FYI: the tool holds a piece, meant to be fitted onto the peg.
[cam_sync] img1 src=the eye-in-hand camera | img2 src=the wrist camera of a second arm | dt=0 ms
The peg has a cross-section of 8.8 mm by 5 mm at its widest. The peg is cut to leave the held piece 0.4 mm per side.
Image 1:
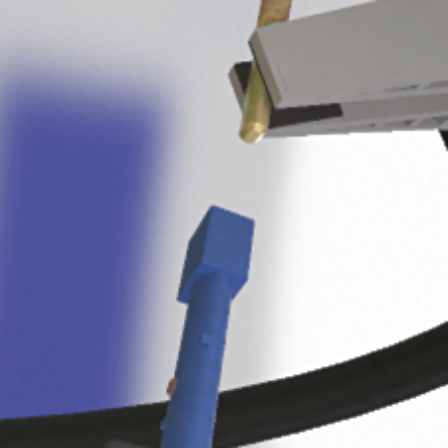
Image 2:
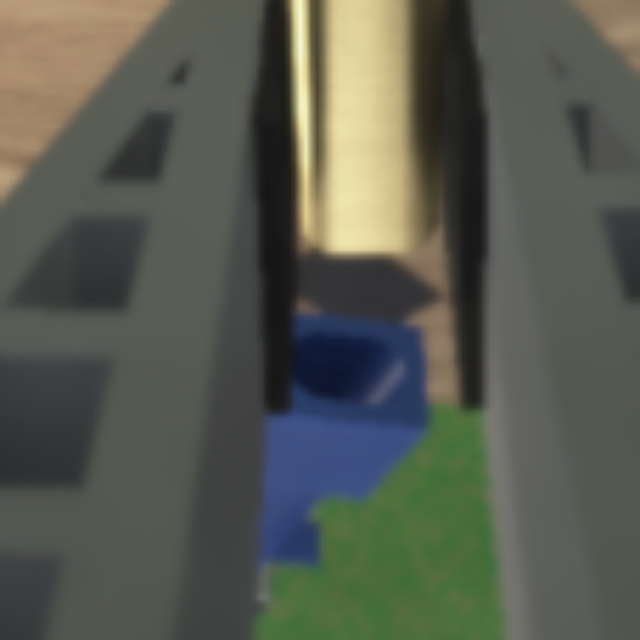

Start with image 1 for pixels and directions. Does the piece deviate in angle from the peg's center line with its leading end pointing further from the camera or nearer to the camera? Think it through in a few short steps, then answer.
If it were straight, the piece would be seen about 69° from end-on
It's seen about 49° from end-on
Its rear end leans 69 - 49 = 20° nearer to the camera, so its leading end points further from the camera
Answer: further
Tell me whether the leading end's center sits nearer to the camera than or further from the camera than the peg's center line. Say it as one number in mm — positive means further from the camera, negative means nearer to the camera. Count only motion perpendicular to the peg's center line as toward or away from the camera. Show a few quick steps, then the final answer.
Image 1: leading end at (221, 231), peg at (251, 137)
Image 2: leading end at (347, 368), peg at (370, 231)
Let g be the gap along the axis, d the offset away from image 1's camera, and s the offset to the right in image 1
s ≈ -2.6 mm
In image 1 it looks 19.4 mm out along the axis: 0.87 g + 0.49 d = 19.4
In image 2 it looks -1.9 mm across the axis (right is positive): 0.97 d - 0.23 s = -1.9
Solving: g = 23.7 mm, d = -2.6 mm
Answer: -2.6
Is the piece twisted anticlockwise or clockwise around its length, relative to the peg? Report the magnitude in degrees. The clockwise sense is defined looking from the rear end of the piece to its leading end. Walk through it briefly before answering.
Across its leading end, its midline runs from (199, 223) to (242, 238)
Matched to the peg, that would run from (199, 223) to (243, 238)
So it's rolled about 2° clockwise
Answer: 2° clockwise
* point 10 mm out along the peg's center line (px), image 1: (244, 177)
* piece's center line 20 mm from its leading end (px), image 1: (207, 313)
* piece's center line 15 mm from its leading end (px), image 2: (289, 442)
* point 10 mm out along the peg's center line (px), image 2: (372, 310)
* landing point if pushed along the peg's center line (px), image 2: (341, 192)
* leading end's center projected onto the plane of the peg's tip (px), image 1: (240, 128)
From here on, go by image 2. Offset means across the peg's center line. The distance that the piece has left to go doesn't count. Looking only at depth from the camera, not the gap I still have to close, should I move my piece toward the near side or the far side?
Toward the near side.
